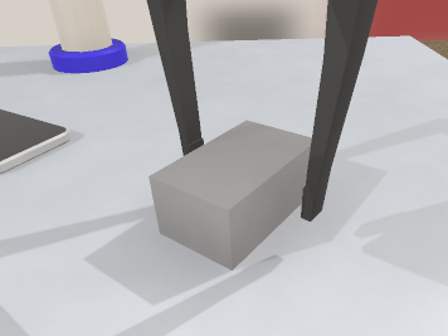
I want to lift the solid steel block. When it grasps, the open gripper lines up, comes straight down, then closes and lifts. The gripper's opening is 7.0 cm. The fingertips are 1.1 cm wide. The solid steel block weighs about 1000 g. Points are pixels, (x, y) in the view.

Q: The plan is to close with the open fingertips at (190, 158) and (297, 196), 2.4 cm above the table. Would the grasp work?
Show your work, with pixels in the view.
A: Way in: clear.
The fingers overlap it by 1.1 cm from their tips.
Width at the pads: 4.7 cm
Once gripped, the pads press on it head-on.
Weight: about 1000 g
Center of mass: (240, 185), 0.1 cm horizontally from the middle of where it's gripped
The pads can hold that.
Answer: Yes
